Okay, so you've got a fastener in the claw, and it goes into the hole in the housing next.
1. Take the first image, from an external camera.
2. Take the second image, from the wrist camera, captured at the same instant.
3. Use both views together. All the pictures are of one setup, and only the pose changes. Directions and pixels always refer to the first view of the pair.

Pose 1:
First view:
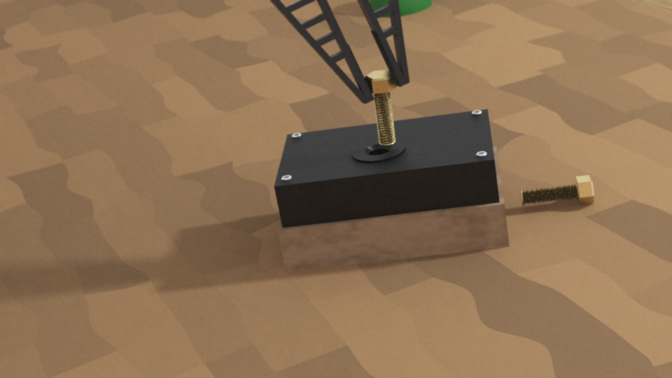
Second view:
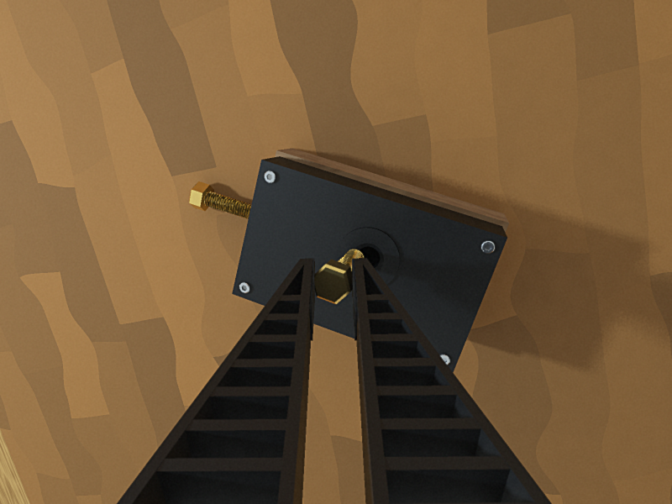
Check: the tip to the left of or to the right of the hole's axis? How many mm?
5 mm right
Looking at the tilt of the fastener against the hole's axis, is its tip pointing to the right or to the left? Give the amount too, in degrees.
2° left
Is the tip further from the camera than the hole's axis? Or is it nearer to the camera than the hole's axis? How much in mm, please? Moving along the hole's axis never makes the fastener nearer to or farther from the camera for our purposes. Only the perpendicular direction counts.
0 mm
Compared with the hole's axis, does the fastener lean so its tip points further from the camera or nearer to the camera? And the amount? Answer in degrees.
0°
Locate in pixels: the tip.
[387, 142]
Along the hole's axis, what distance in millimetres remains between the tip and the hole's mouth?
3 mm

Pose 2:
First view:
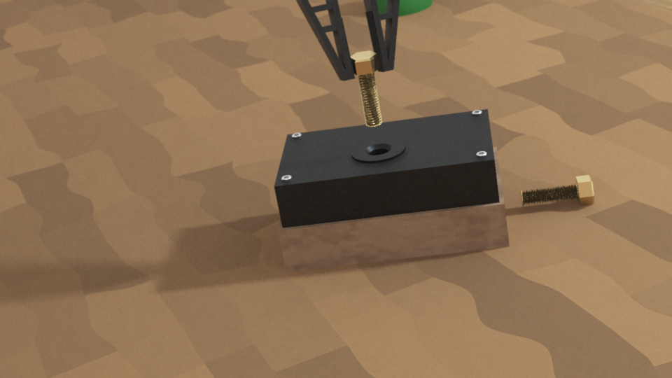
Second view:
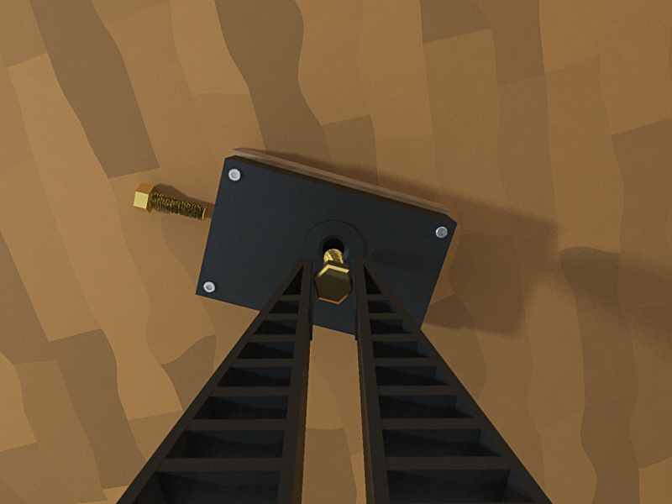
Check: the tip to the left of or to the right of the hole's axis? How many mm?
0 mm
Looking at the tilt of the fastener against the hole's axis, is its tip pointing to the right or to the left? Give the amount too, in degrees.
0°
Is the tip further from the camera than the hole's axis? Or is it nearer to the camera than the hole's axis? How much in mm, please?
0 mm
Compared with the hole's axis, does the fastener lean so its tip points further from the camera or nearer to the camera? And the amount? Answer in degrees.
0°
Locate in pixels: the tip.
[374, 124]
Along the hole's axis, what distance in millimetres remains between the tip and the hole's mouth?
13 mm

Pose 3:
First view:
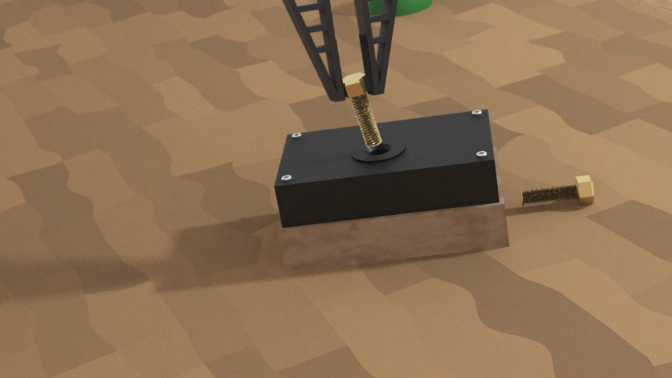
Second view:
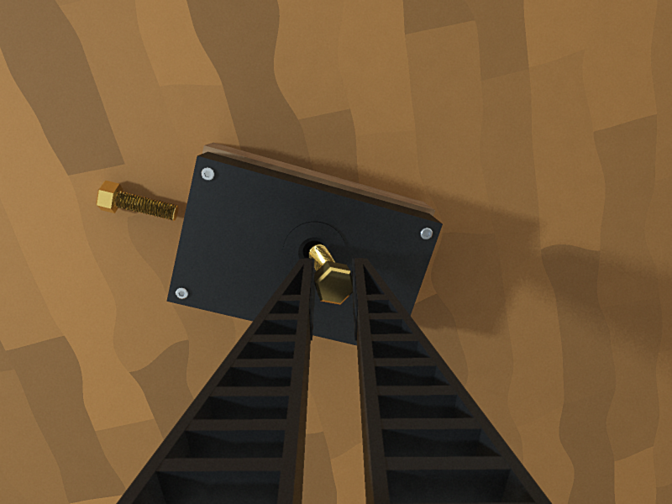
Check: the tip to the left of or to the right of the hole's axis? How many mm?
1 mm left
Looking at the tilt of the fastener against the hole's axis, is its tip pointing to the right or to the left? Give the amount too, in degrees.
8° right
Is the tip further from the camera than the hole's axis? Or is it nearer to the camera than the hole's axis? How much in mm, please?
1 mm nearer
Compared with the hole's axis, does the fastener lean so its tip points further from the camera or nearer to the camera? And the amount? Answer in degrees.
2° nearer
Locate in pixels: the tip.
[374, 143]
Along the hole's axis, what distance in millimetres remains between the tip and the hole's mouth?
3 mm

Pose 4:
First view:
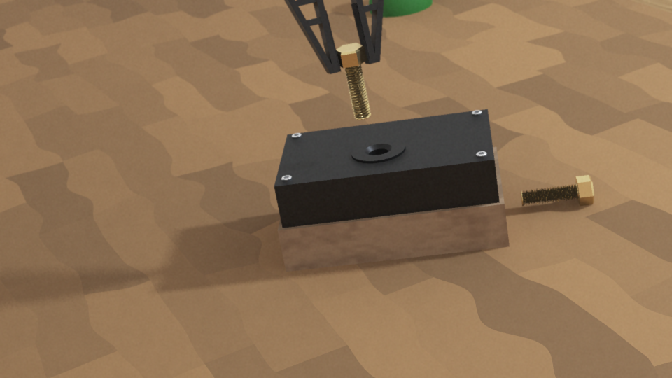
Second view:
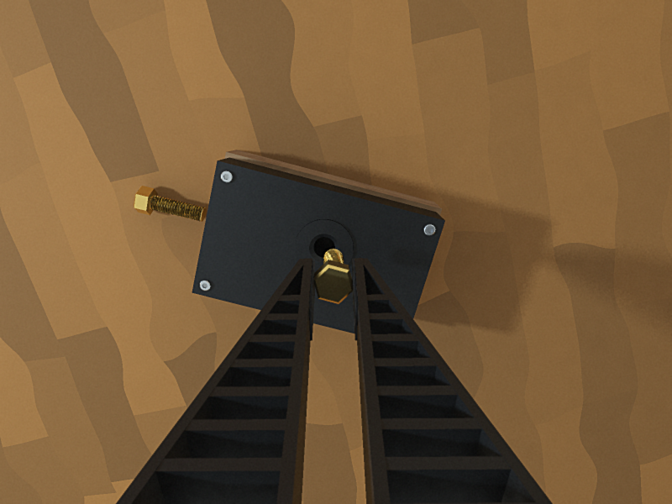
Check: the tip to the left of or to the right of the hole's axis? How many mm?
5 mm left
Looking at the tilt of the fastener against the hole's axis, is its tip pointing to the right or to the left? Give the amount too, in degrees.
2° right
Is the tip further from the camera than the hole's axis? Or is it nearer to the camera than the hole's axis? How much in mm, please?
1 mm nearer
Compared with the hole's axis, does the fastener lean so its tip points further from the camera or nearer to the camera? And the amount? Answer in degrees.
0°
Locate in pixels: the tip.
[362, 116]
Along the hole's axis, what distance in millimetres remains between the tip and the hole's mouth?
18 mm

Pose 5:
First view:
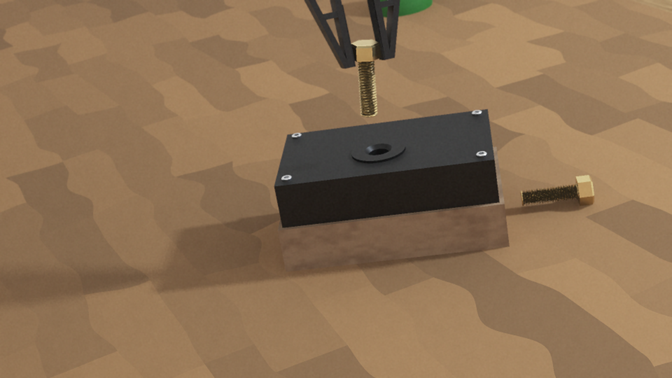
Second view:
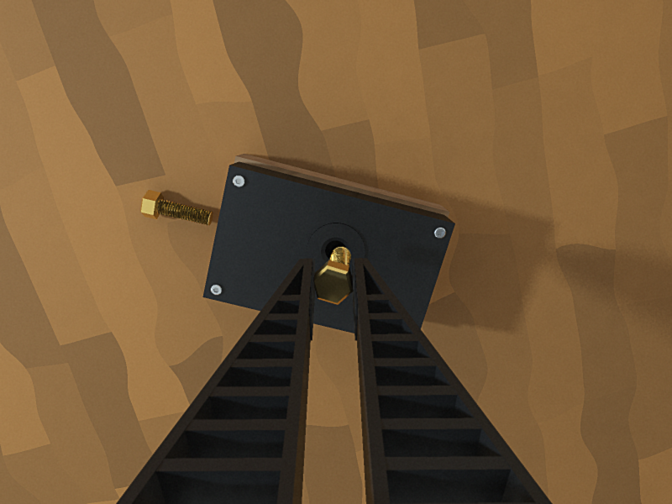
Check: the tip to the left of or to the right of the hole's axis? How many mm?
2 mm left
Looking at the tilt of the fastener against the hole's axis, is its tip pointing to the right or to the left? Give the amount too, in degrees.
6° left
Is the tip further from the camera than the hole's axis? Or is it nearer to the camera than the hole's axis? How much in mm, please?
4 mm nearer
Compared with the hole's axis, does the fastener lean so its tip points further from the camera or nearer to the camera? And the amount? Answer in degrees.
3° nearer
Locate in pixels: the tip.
[369, 114]
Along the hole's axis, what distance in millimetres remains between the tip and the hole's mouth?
20 mm
